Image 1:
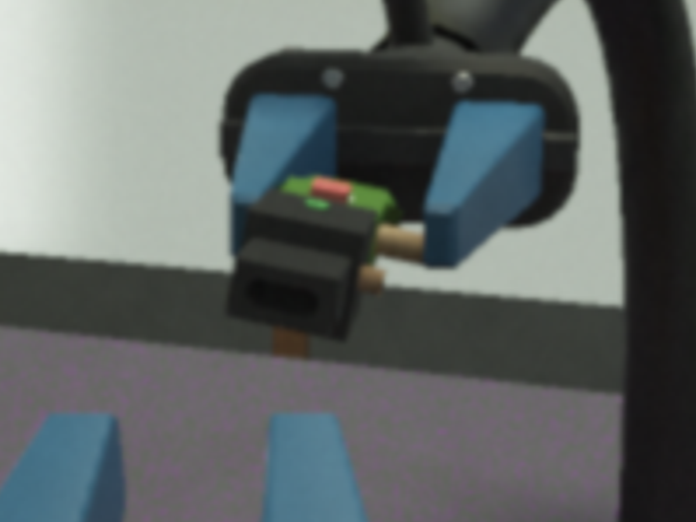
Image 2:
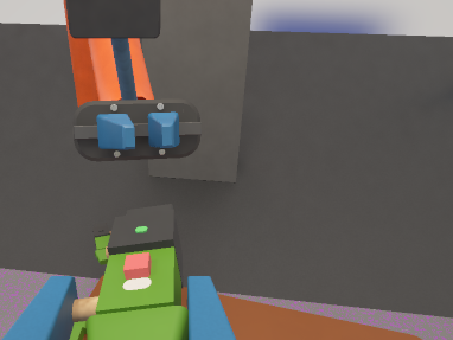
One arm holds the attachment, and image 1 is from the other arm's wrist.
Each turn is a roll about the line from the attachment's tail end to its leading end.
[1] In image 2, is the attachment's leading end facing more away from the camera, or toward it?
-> away
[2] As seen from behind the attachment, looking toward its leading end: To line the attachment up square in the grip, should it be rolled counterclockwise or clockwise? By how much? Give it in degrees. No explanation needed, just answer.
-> 9° clockwise
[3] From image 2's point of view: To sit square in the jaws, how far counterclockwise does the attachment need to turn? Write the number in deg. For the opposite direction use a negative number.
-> -9
